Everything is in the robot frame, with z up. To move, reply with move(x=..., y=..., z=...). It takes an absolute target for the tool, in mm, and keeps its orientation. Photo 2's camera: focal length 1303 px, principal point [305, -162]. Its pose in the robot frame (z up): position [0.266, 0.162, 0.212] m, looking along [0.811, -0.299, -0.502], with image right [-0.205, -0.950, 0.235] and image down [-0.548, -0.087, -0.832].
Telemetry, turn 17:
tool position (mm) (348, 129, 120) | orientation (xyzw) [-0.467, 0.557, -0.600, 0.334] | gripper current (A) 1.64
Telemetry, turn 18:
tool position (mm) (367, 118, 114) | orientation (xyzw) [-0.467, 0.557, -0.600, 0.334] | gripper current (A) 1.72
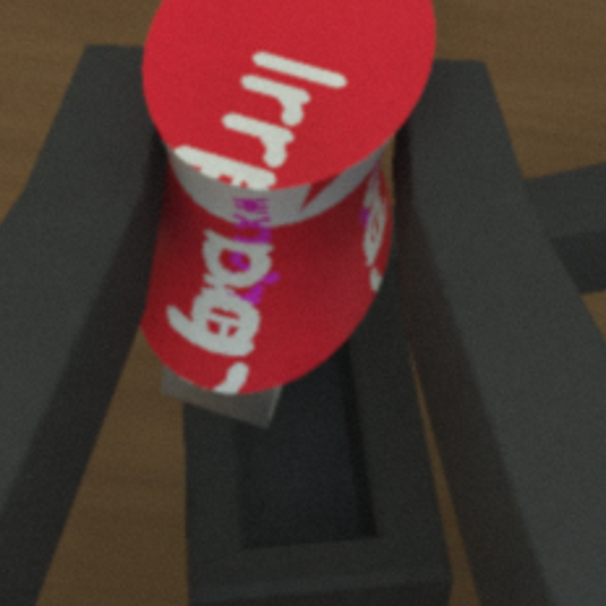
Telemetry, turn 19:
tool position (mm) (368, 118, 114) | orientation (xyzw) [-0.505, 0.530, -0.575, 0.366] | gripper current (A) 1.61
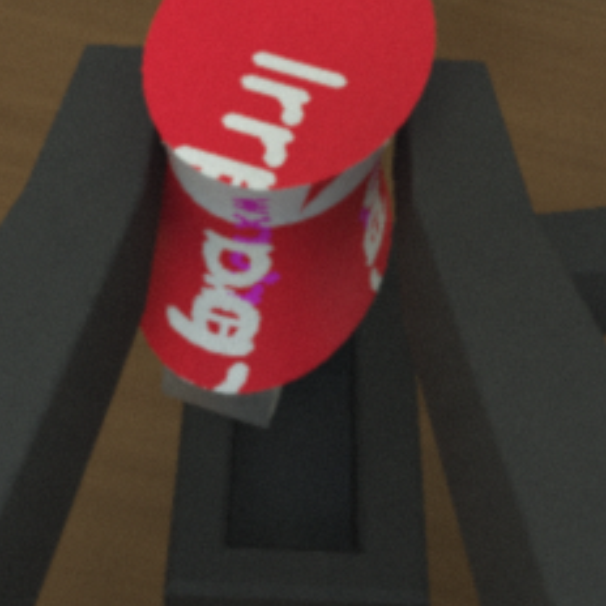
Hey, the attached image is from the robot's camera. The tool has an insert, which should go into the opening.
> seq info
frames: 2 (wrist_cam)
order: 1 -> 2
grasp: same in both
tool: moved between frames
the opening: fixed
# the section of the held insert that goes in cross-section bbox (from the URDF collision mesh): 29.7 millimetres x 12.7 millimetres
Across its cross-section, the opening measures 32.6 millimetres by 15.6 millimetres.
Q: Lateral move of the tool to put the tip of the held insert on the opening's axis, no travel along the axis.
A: move(x=364, y=113, z=115)

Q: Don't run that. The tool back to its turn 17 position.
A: move(x=348, y=129, z=120)
